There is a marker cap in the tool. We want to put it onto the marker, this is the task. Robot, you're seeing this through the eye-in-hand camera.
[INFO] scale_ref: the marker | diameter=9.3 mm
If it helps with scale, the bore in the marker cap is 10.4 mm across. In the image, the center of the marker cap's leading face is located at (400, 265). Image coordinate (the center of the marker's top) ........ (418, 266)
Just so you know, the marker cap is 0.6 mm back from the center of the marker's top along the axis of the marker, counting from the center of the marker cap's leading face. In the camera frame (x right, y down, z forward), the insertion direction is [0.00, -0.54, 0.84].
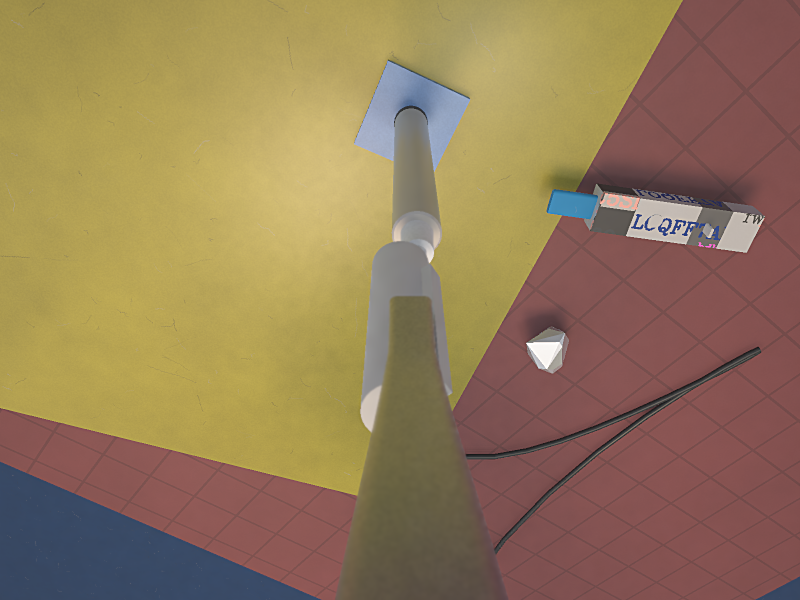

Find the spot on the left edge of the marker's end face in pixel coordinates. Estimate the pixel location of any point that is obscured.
(413, 266)
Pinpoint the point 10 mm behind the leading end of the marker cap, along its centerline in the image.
(400, 286)
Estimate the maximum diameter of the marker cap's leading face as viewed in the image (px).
57 px
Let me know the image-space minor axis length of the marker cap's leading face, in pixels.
49 px
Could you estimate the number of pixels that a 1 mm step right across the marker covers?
3.9
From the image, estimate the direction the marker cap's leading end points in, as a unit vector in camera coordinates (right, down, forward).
[0.00, -0.54, 0.84]
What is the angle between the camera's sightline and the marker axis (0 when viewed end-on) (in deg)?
29°
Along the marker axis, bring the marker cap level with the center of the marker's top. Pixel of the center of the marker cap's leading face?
(400, 264)
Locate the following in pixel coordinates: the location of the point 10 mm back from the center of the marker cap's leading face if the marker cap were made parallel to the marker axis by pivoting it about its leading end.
(400, 286)
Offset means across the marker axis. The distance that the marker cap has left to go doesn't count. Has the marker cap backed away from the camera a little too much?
No
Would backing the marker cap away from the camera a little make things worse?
No
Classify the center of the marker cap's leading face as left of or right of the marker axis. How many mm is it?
left, 4.5 mm
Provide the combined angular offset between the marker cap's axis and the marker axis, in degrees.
0°
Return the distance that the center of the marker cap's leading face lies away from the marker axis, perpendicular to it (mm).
4.6 mm
